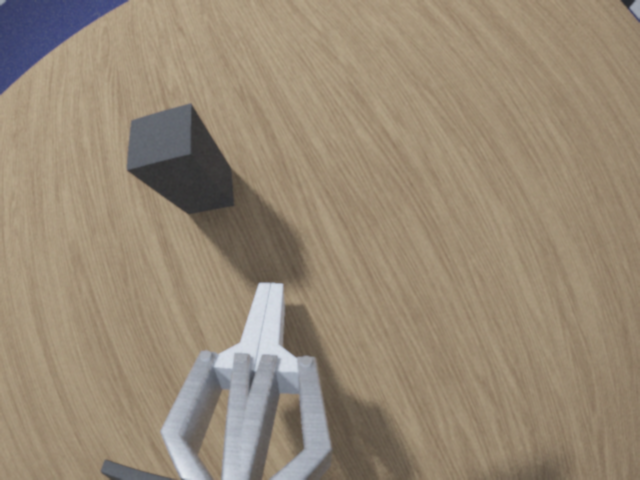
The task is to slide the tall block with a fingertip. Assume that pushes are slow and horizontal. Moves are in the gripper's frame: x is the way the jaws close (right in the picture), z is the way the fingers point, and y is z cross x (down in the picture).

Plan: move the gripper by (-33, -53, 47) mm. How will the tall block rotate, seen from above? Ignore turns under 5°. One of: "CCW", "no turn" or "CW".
CCW
